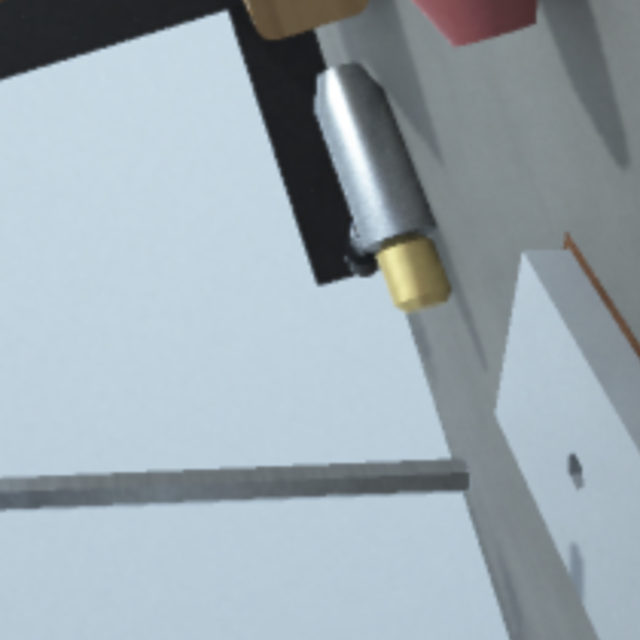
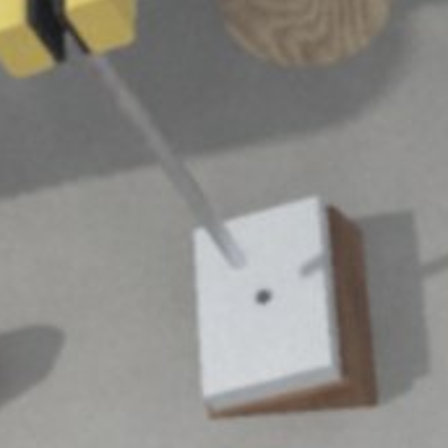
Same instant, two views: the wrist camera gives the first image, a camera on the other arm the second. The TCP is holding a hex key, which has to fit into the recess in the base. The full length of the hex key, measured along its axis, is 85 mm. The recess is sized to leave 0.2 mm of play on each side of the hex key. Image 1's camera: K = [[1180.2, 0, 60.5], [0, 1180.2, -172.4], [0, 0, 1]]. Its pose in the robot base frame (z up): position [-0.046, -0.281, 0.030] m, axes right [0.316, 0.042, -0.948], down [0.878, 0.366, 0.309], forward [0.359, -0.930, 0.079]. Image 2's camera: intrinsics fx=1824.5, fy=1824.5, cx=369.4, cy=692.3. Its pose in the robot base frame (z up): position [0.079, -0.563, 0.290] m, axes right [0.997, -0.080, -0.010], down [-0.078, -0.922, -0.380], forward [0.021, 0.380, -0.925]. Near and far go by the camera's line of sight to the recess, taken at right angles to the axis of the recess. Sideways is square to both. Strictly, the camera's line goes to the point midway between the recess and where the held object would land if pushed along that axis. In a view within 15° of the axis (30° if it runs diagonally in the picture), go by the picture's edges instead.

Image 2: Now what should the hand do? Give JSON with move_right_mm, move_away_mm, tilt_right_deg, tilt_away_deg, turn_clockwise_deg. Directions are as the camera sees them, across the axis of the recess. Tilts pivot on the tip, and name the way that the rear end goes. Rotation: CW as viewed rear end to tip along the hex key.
{"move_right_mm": 0.0, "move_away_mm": 0.1, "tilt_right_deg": 0, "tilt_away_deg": 0, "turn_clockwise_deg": 0}
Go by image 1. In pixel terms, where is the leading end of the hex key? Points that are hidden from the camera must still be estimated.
[466, 475]
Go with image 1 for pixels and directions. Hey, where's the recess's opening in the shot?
[575, 471]
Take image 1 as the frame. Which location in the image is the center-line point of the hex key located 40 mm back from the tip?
[77, 491]
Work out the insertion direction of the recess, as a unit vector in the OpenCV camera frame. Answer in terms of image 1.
[1.00, -0.02, 0.04]
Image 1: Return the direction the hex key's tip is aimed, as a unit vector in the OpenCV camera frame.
[1.00, -0.02, 0.04]
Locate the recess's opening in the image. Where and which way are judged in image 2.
[263, 296]
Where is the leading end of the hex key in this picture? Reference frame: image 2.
[239, 262]
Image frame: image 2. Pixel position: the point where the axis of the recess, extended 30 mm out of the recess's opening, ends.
[197, 201]
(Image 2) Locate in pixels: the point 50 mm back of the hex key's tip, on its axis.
[115, 83]
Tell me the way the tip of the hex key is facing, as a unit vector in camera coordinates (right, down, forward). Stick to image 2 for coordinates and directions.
[0.32, 0.34, 0.89]
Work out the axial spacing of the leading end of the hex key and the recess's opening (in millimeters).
11 mm
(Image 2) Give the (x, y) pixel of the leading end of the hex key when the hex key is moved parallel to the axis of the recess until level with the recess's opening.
[263, 296]
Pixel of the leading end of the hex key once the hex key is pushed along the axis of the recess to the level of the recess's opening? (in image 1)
[575, 470]
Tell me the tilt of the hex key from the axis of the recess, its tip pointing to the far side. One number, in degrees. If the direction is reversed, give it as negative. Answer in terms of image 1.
0
